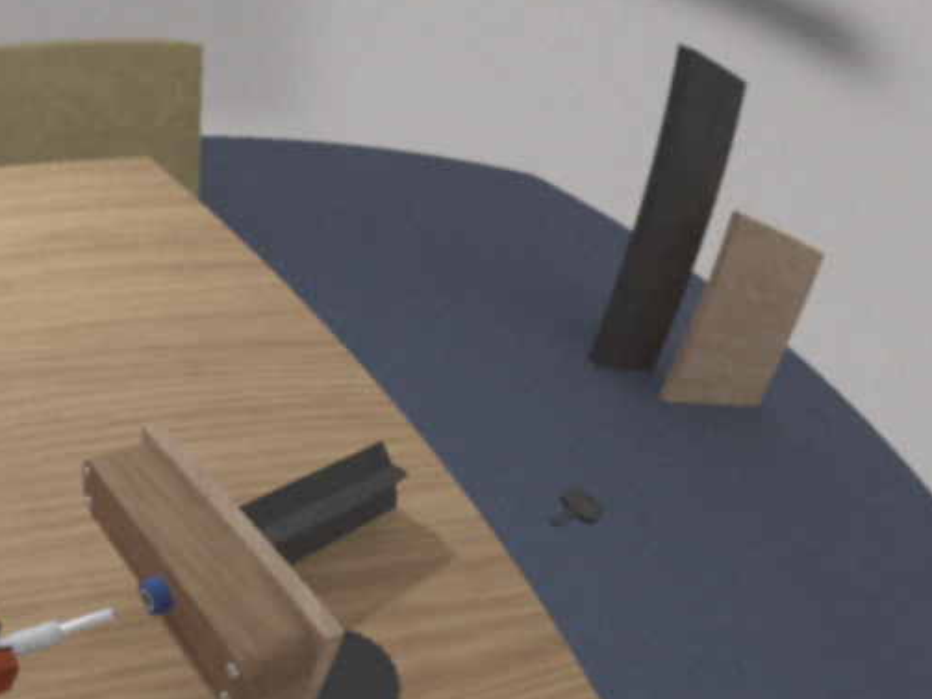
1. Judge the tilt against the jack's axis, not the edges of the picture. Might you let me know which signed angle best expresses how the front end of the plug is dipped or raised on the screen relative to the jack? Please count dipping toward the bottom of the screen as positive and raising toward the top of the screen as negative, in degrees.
+2.4°
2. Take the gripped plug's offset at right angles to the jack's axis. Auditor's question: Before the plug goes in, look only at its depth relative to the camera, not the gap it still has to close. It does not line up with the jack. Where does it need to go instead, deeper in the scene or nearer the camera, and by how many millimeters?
Nearer the camera, 7.7 mm
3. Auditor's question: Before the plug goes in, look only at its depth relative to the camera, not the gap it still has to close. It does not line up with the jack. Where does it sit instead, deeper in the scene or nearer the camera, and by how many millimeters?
Deeper in the scene, 7.7 mm
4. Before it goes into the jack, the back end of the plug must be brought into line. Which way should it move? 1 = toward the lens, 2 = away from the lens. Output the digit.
1
